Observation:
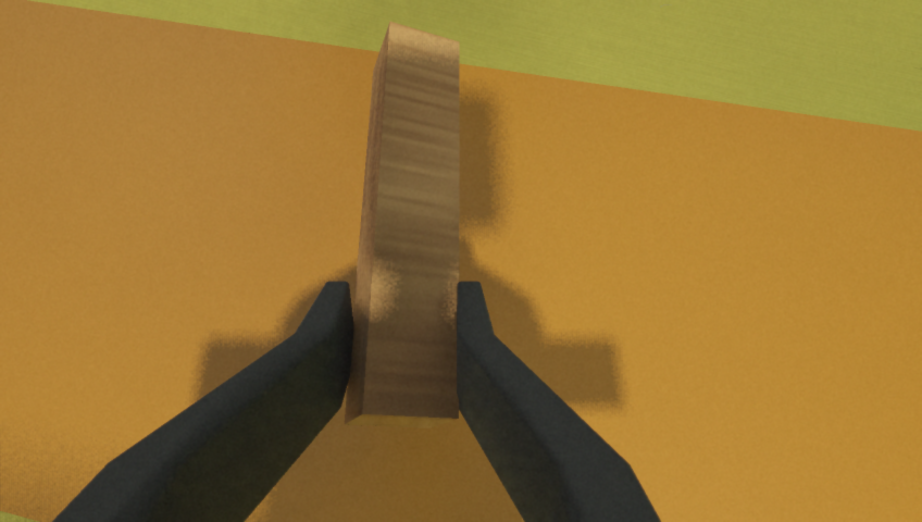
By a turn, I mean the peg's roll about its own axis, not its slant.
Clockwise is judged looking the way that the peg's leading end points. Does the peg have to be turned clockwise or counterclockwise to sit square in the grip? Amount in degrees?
21.4° counterclockwise
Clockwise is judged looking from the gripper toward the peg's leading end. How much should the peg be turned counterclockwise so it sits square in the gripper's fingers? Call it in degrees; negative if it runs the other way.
+21.4
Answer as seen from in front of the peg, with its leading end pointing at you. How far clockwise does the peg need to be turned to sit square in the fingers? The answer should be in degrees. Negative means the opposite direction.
+21.4
